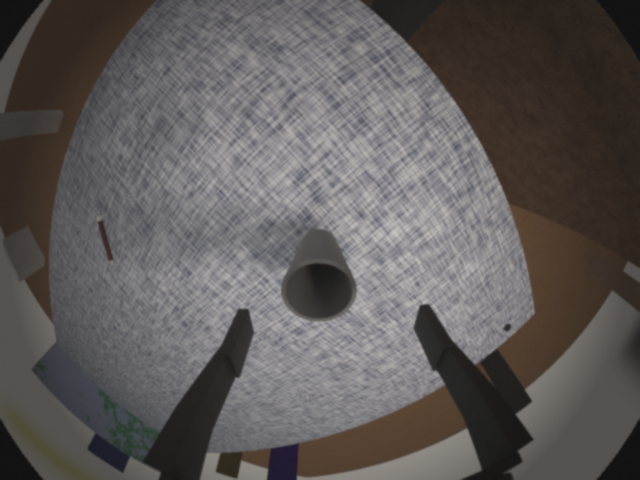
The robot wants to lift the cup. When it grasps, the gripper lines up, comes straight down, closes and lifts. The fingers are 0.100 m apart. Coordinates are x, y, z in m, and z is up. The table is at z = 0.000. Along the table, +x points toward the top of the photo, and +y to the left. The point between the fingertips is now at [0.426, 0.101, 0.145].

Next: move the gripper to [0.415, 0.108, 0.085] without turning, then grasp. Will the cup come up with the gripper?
Yes
